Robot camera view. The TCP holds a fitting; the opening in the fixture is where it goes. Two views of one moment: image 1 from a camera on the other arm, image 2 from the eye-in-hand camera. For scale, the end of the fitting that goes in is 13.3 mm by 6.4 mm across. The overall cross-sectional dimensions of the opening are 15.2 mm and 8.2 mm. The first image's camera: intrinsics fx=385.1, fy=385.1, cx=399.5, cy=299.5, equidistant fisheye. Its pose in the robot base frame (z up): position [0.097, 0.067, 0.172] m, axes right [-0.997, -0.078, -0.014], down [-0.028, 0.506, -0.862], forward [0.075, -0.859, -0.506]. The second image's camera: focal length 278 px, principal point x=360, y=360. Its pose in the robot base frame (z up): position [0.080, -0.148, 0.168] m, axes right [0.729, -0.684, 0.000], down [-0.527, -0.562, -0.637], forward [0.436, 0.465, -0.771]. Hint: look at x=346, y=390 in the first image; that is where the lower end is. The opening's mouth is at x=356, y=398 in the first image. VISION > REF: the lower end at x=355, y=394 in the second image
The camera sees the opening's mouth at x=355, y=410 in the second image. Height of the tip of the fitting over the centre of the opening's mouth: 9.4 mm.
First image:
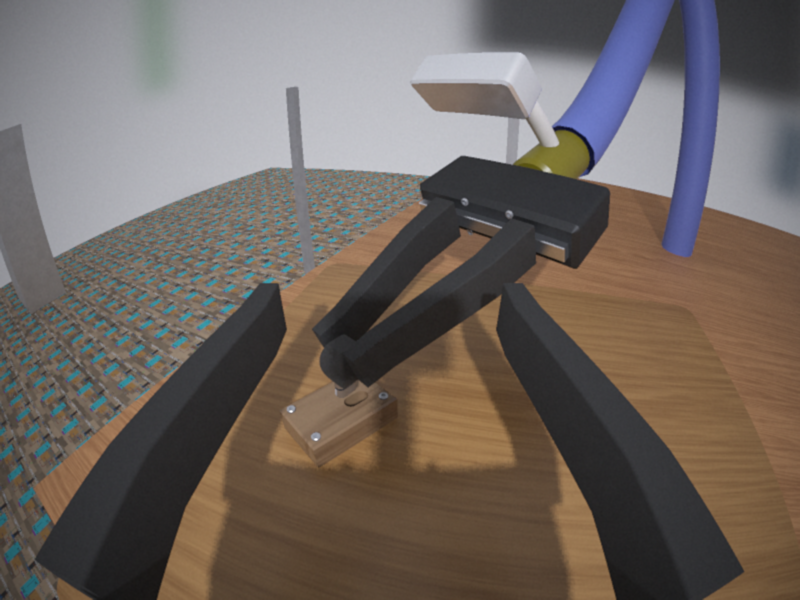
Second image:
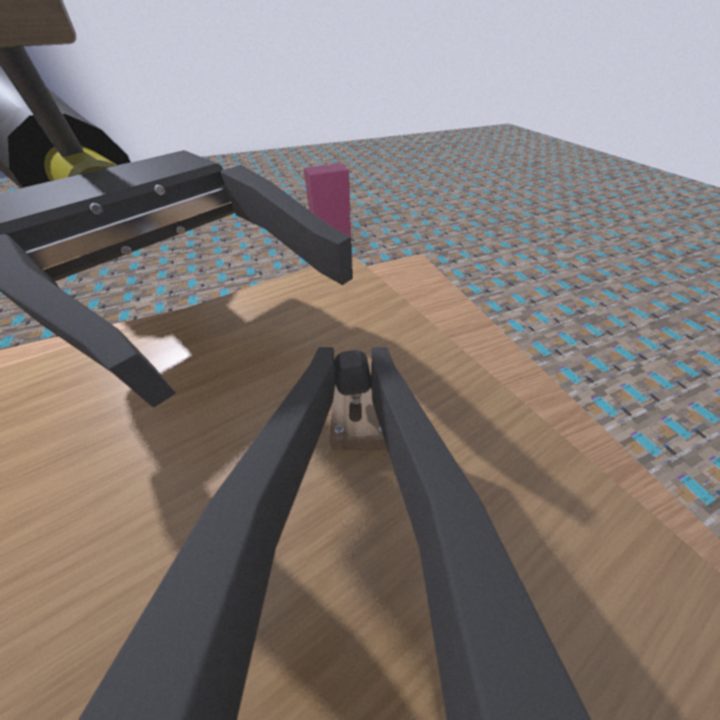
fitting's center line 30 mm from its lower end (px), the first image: x=342, y=349
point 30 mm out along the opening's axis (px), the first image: x=351, y=357
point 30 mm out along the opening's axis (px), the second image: x=354, y=382
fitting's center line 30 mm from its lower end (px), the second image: x=351, y=363
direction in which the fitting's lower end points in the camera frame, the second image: [0.07, 0.64, 0.77]
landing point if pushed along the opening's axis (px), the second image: x=356, y=403
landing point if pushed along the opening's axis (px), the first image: x=348, y=402

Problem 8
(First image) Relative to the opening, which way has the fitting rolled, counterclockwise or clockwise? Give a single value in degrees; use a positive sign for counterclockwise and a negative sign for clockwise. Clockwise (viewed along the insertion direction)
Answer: 7

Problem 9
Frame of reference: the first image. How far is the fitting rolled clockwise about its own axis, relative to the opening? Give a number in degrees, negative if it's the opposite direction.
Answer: -7

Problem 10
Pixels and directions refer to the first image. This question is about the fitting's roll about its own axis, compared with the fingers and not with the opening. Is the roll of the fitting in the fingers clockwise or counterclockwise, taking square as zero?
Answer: counterclockwise

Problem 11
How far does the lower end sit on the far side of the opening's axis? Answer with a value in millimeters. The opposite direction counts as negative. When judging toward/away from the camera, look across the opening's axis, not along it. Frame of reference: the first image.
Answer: -3

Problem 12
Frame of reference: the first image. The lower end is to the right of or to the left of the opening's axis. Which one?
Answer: left

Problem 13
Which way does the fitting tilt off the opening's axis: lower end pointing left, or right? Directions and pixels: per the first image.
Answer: left

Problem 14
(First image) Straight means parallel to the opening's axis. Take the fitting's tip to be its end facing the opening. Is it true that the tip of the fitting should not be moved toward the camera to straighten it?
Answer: No

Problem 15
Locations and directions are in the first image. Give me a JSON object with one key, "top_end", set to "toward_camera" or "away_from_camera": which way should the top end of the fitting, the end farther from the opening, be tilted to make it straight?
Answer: {"top_end": "away_from_camera"}

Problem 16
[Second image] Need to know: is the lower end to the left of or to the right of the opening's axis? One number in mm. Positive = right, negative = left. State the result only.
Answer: 0
